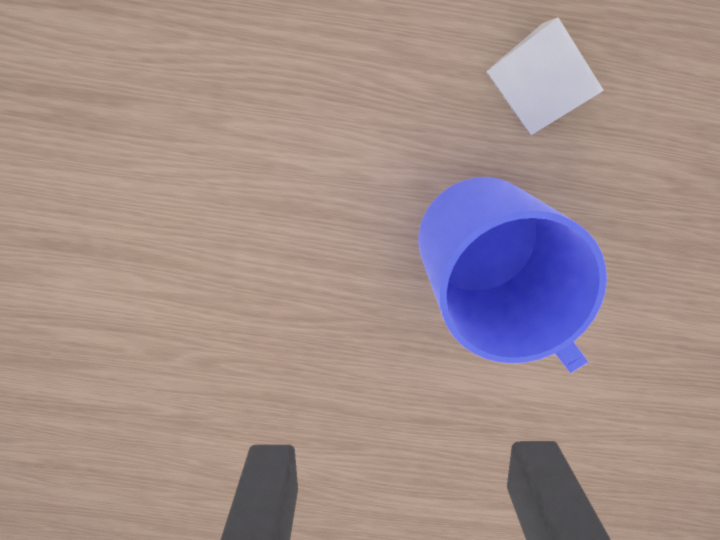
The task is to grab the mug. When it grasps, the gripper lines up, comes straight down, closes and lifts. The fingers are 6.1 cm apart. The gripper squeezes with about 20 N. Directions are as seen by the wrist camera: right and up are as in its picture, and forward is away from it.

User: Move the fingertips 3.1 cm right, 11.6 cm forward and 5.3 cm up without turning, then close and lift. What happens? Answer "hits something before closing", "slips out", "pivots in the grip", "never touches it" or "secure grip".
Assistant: secure grip

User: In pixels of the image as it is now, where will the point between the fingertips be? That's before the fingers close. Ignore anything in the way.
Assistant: [440, 276]

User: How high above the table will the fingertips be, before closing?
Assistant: 8.1 cm

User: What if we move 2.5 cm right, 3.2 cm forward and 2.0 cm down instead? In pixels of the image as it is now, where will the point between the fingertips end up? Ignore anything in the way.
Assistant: [465, 487]

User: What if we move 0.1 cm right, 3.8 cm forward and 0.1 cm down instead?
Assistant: [395, 426]

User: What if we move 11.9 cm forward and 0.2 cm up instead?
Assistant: [382, 370]

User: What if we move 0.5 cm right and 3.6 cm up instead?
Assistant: [421, 344]
